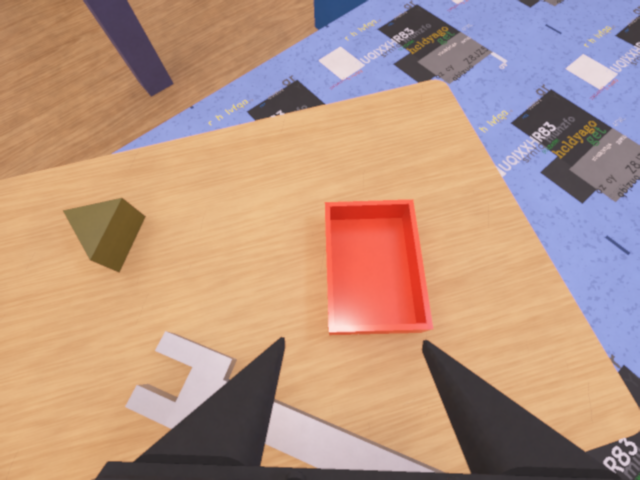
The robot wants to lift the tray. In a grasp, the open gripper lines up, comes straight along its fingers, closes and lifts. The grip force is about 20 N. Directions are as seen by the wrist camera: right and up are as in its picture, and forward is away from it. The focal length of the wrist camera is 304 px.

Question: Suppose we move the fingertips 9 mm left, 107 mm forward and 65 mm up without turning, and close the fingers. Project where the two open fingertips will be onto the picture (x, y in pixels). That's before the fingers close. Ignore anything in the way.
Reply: [289, 211] and [363, 211]

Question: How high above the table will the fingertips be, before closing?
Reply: 43 mm

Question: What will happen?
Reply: The fingers miss it, and close on air.
